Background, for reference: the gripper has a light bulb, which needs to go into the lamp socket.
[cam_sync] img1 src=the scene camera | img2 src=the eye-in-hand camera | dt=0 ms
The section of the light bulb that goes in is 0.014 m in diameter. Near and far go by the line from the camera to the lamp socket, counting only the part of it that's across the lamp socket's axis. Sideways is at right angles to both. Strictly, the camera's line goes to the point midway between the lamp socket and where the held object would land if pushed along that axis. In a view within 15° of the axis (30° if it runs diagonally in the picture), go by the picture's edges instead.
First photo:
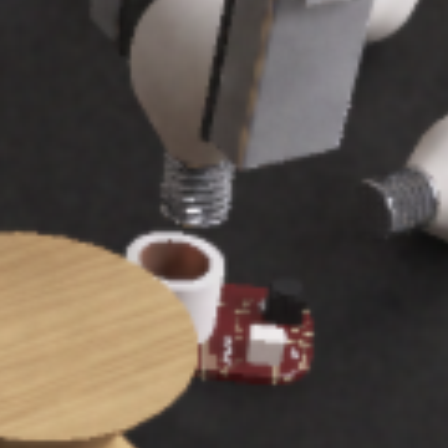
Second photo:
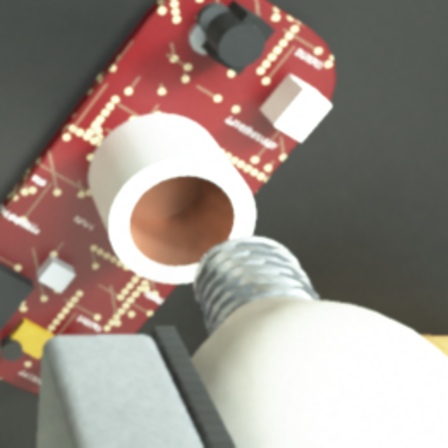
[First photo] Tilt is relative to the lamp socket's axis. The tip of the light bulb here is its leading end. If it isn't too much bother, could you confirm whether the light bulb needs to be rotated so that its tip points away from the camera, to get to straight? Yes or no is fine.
Yes
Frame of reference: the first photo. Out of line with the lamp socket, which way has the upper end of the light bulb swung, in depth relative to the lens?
Away from the lens
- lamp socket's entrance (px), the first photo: (175, 260)
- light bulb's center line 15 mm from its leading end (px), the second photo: (278, 351)
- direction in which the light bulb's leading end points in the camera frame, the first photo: [-0.04, 0.74, 0.67]
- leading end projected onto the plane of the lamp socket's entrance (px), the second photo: (210, 223)
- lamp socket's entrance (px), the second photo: (181, 221)
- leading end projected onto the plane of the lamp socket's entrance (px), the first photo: (184, 271)
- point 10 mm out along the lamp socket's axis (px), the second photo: (203, 259)
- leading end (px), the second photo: (245, 279)
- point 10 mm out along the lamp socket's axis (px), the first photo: (181, 219)
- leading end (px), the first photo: (194, 212)
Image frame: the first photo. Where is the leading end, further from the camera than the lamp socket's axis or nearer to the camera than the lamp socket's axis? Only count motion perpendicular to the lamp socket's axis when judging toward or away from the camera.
nearer
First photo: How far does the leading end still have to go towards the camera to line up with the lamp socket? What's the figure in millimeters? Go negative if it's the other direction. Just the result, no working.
-3.5
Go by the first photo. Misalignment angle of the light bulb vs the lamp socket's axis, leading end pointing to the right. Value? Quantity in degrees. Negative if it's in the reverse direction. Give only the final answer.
3.1
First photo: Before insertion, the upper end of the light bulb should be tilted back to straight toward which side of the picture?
Right
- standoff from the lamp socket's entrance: 14.4 mm
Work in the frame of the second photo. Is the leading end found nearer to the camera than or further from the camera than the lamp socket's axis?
further
